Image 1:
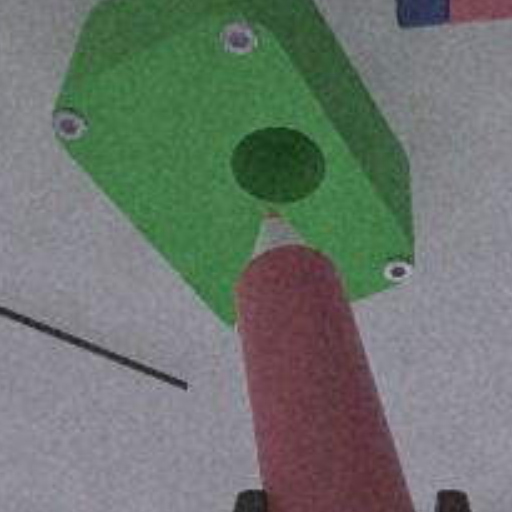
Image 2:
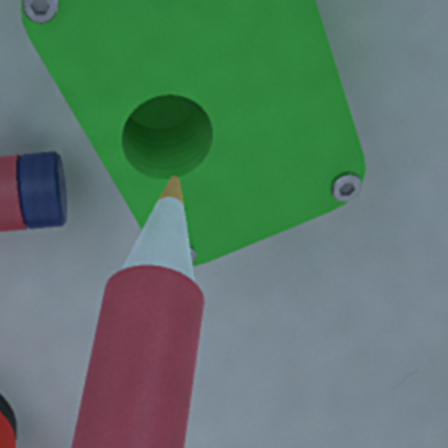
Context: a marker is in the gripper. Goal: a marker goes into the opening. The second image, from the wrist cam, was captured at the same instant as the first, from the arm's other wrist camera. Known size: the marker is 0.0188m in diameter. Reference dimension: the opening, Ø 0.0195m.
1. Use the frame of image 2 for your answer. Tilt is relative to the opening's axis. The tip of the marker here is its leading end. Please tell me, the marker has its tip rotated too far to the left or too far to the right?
Too far to the right.

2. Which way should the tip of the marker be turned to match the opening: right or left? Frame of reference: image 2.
Left

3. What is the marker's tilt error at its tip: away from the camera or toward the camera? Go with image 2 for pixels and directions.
The tip is off by 10° toward the camera.

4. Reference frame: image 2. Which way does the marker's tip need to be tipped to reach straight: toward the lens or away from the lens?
Away from the lens, by 10°.

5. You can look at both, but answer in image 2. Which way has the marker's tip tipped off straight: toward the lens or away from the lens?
Toward the lens, by 10°.

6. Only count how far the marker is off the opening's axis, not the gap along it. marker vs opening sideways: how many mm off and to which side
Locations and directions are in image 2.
0.7 mm, right

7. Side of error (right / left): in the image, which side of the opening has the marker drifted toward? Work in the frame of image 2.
Right

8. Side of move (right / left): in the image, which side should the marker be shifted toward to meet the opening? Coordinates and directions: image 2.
Left
